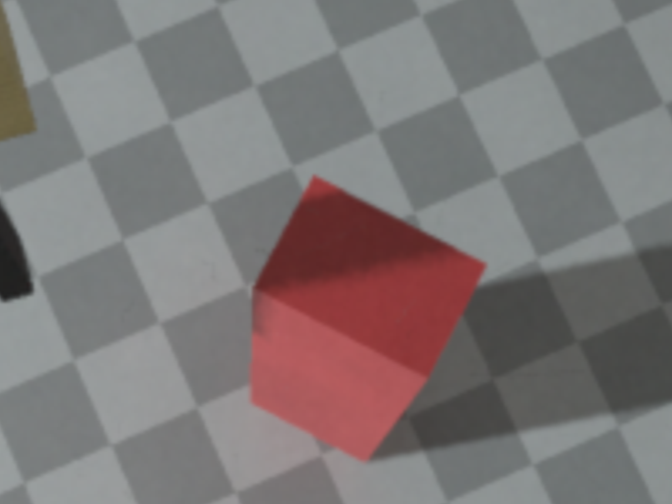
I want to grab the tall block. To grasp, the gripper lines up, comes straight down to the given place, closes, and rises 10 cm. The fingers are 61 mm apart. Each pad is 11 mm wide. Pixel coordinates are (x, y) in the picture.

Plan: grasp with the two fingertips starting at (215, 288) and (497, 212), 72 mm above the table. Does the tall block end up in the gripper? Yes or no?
No
